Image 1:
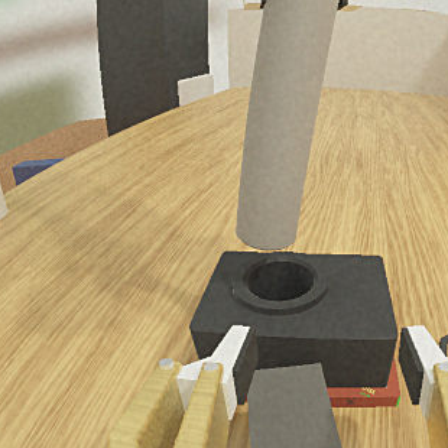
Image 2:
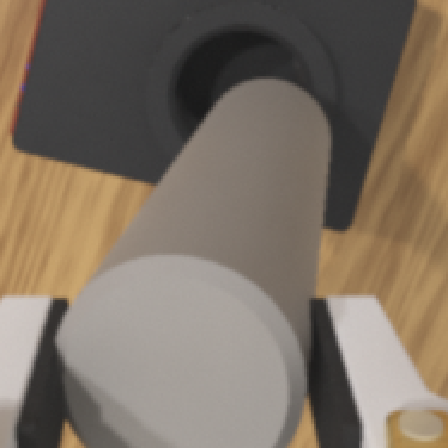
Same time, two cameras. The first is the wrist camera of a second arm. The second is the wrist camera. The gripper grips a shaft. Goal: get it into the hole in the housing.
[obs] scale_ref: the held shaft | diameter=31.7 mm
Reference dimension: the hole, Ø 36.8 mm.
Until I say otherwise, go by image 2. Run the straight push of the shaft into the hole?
No. Swing the shaft's tail end 9° right, pivoting on its tip. Shift the shaft 5.8 mm left and 6.7 mm up in the image. Then slide it straight in.
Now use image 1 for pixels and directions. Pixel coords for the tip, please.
[265, 237]
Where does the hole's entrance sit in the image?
[280, 277]
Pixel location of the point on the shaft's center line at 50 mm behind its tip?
[277, 143]
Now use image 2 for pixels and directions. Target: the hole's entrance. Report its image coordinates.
[241, 96]
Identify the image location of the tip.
[268, 137]
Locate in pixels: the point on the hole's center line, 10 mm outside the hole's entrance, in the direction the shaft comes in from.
[243, 103]
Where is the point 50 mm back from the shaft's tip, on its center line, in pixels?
[247, 193]
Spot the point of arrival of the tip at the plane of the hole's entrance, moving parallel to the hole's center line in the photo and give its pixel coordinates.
[262, 120]
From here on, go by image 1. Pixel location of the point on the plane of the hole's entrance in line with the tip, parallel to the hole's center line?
[268, 271]
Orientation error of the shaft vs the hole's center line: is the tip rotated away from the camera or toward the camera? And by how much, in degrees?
toward, 1°
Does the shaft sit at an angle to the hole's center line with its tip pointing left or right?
left
